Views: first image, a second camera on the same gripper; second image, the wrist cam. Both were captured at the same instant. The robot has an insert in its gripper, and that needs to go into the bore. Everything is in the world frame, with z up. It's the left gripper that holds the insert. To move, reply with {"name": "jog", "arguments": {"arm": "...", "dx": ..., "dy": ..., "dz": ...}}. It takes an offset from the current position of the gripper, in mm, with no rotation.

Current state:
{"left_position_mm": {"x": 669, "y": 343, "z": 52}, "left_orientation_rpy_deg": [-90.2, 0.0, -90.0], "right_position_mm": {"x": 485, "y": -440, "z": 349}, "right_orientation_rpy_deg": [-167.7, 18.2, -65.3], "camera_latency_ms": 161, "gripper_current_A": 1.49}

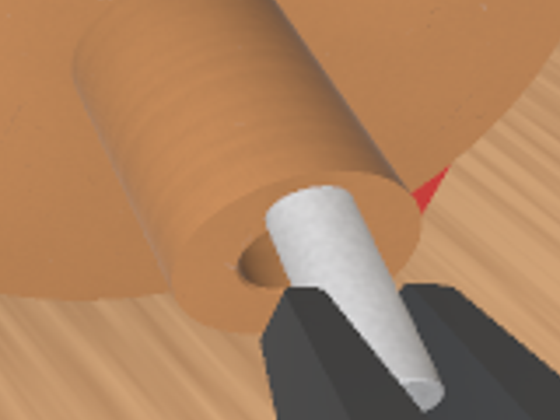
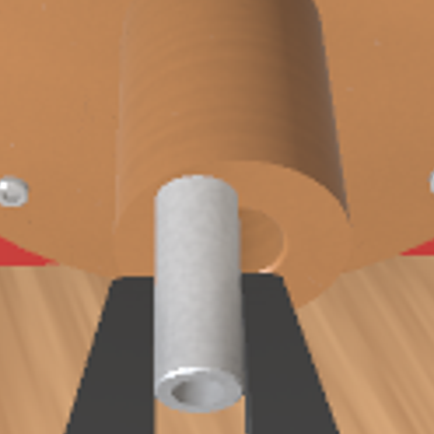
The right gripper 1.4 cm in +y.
{"name": "jog", "arguments": {"arm": "right", "dx": 0, "dy": 14, "dz": 0}}
